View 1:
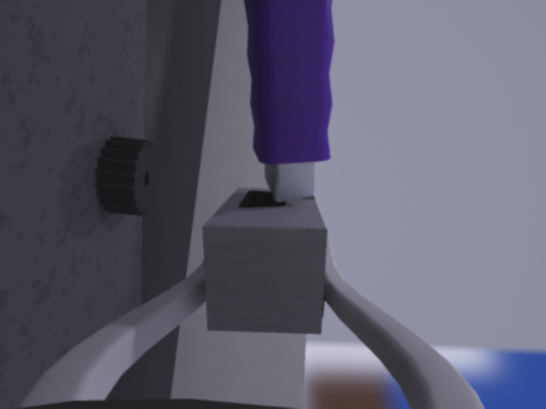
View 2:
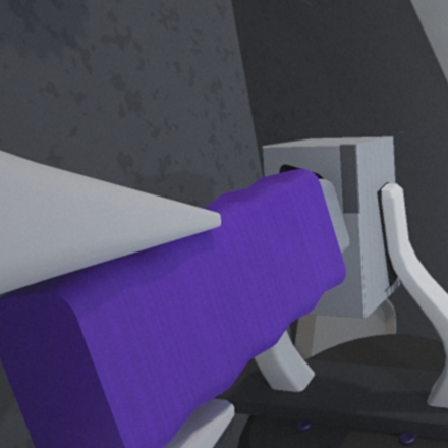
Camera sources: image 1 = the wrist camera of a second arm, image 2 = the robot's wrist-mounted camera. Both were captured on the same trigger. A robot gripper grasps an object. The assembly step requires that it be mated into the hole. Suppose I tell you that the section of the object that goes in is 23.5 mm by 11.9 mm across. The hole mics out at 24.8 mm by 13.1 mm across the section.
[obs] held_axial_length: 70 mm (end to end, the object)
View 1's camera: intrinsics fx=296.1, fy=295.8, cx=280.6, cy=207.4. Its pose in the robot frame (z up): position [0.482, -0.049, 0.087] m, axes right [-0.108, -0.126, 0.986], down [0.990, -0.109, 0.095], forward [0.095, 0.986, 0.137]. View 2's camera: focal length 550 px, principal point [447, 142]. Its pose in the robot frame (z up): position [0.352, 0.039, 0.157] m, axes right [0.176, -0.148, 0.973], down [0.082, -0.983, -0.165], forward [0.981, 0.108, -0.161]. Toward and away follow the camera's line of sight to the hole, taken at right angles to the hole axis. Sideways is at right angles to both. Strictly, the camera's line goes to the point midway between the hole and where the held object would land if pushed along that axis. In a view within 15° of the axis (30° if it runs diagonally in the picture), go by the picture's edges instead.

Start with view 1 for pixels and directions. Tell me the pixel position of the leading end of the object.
[288, 188]
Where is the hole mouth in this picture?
[264, 198]
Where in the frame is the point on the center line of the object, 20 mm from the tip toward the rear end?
[287, 119]
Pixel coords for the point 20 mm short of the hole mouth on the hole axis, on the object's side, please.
[265, 131]
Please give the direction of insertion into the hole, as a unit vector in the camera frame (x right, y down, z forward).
[-0.02, 0.97, 0.25]
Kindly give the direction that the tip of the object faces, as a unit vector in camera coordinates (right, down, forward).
[0.03, 0.93, 0.36]
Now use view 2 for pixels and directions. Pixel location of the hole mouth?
[303, 210]
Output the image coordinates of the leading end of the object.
[322, 216]
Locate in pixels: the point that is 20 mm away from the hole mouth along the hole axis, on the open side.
[258, 228]
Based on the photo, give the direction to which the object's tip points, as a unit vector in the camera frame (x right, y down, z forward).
[0.29, -0.20, 0.94]
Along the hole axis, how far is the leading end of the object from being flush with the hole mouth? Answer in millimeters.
3 mm
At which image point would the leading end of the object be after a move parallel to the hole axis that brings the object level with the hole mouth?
[329, 213]
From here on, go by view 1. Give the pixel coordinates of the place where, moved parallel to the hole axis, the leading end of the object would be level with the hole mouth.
[288, 199]
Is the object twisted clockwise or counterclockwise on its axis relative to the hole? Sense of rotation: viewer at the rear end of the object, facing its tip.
Counterclockwise
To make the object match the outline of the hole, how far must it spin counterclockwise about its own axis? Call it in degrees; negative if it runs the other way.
-11
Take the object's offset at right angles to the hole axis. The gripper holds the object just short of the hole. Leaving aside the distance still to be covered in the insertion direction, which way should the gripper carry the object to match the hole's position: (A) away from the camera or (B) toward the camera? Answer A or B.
A
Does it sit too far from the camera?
No.
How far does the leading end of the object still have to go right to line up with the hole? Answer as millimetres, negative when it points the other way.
-7
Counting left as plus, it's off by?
-7 mm
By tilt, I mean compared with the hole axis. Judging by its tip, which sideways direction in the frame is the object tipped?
Right
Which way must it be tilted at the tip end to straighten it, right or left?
left
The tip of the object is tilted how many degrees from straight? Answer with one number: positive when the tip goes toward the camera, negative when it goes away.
-7°
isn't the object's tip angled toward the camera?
no
